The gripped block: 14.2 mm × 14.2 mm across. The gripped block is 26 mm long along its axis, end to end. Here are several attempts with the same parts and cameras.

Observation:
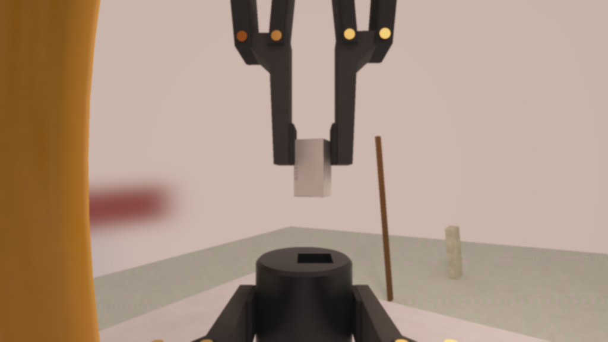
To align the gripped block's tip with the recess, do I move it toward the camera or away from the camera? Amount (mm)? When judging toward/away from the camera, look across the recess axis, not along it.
2 mm toward
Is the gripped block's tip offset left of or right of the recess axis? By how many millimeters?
1 mm left
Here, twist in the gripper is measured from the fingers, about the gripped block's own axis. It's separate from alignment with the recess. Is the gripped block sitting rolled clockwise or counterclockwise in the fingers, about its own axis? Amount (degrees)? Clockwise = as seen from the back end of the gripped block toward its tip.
17 deg clockwise
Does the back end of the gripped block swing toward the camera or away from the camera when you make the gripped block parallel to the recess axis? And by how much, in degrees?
0 deg
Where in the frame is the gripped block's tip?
(313, 195)
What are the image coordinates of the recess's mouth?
(314, 258)

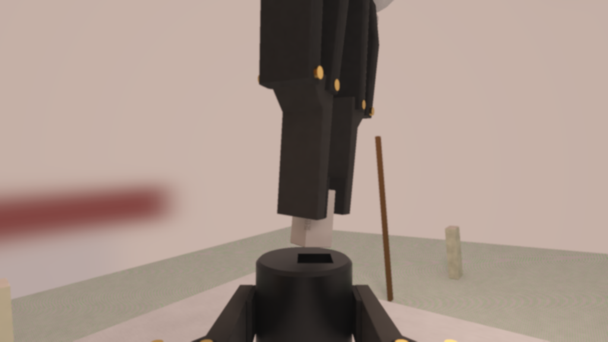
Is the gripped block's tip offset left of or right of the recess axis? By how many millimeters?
2 mm left
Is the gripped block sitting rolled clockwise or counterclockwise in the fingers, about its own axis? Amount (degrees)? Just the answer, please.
30 deg clockwise
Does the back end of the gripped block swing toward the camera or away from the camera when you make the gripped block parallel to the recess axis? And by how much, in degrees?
6 deg toward
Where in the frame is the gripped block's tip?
(310, 245)
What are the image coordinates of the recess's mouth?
(314, 258)

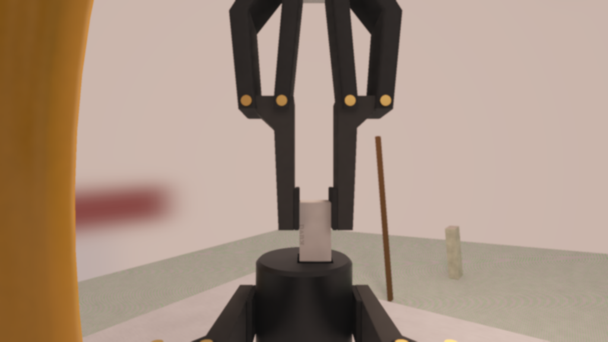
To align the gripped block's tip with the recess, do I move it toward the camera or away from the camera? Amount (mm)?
0 mm
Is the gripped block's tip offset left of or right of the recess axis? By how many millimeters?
0 mm
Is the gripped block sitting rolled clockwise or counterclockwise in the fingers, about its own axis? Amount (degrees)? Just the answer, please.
0 deg
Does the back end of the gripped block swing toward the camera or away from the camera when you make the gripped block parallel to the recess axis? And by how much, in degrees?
0 deg
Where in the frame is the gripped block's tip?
(314, 257)
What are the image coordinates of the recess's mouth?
(314, 258)

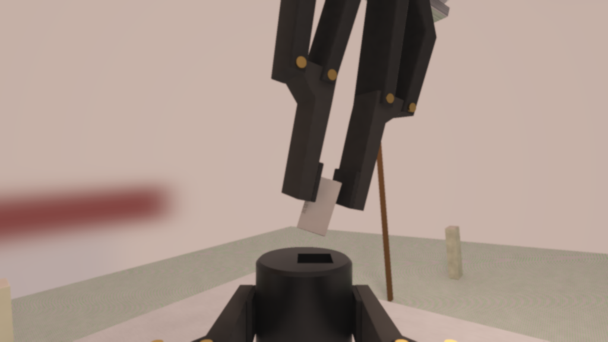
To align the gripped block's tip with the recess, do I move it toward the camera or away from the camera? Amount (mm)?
7 mm toward
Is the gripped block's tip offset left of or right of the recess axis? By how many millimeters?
2 mm left
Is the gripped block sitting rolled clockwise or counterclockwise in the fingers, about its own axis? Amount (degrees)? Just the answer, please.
29 deg clockwise
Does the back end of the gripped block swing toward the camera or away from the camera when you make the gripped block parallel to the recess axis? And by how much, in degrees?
0 deg
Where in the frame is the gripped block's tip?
(311, 229)
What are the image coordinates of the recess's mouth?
(314, 258)

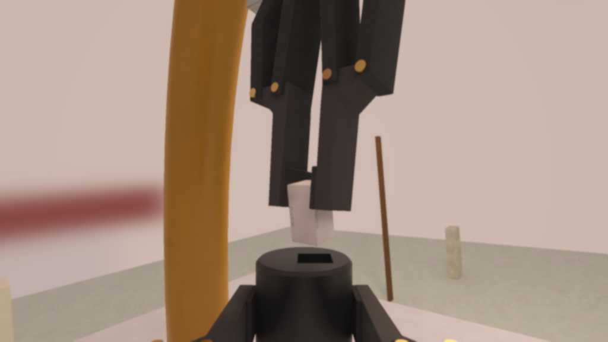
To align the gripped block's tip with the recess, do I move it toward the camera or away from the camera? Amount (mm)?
2 mm away
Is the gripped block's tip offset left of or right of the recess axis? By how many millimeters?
1 mm left
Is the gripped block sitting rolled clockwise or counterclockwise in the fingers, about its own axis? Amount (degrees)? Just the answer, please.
0 deg
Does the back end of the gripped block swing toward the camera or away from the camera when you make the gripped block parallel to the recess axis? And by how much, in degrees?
7 deg away
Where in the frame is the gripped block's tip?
(313, 238)
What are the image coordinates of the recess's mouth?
(314, 258)

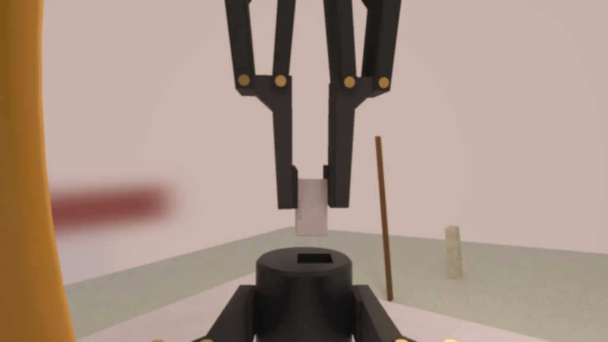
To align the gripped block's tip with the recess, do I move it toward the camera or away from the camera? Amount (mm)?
5 mm toward
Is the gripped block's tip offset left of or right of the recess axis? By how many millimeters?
2 mm left
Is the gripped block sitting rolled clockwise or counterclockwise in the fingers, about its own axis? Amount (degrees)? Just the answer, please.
0 deg
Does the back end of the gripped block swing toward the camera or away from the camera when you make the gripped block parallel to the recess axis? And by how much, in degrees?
6 deg toward
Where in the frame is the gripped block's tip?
(310, 234)
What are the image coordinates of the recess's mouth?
(314, 258)

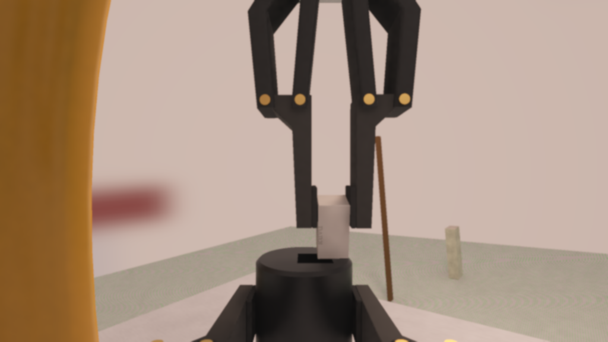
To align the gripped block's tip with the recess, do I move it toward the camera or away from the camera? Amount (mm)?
5 mm toward
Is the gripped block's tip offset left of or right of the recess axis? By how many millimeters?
8 mm right
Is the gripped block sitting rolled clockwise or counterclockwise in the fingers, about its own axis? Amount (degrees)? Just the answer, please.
2 deg counterclockwise
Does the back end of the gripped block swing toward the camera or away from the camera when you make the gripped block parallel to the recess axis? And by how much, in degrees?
16 deg away
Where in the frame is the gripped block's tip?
(331, 251)
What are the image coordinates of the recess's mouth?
(314, 258)

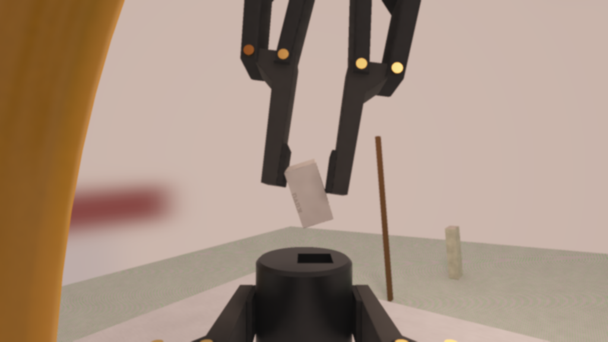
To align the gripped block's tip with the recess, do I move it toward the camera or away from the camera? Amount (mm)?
2 mm away
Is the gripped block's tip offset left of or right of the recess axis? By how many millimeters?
1 mm right
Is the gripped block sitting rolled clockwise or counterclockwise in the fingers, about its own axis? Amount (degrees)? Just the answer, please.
4 deg counterclockwise
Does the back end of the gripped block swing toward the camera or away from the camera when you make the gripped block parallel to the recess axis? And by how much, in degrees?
11 deg away
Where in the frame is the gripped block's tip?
(317, 218)
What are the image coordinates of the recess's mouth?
(314, 258)
